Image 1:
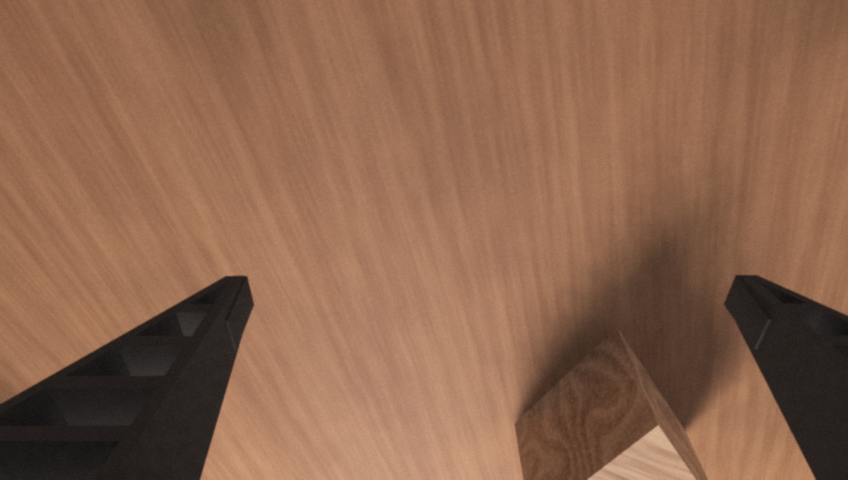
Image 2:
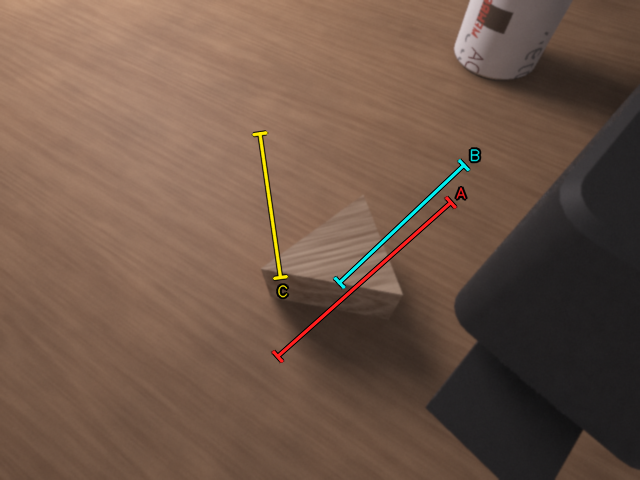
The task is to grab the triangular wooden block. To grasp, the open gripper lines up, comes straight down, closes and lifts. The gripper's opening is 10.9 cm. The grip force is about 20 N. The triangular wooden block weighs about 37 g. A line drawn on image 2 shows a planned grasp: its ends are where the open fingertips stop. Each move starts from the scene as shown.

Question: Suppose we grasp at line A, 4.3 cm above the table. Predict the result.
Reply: The fingers miss it, and close on air.

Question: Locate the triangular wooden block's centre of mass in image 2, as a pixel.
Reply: (340, 266)

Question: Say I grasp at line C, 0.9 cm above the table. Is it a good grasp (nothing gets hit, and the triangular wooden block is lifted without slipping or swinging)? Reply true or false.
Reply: false
